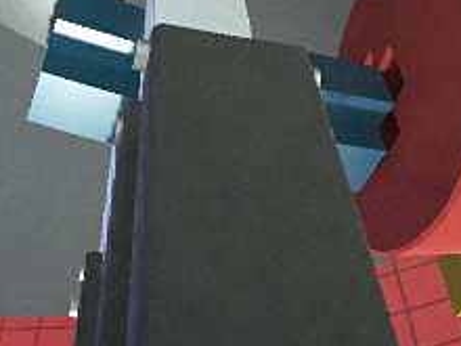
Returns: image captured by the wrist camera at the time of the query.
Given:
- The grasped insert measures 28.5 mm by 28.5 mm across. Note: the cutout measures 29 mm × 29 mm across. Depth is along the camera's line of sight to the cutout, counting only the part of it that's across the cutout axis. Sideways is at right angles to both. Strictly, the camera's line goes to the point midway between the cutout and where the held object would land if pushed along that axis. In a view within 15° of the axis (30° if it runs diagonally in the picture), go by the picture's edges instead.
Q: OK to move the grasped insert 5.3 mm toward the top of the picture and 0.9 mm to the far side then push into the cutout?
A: No. Tilt the grasped insert's back end 4.6° toward the bottom of the picture and 3.7° to the far side, pivoting on its tip. Twist it 2.8° clockwise, as seen from its back end. Then make that move, and guide it straight in.
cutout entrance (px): [373, 109]
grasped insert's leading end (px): [358, 130]
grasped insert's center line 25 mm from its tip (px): [259, 110]
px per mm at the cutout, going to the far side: 1.8
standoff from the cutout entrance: 3.7 mm
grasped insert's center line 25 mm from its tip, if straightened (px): [255, 119]
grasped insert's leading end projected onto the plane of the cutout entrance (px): [372, 131]
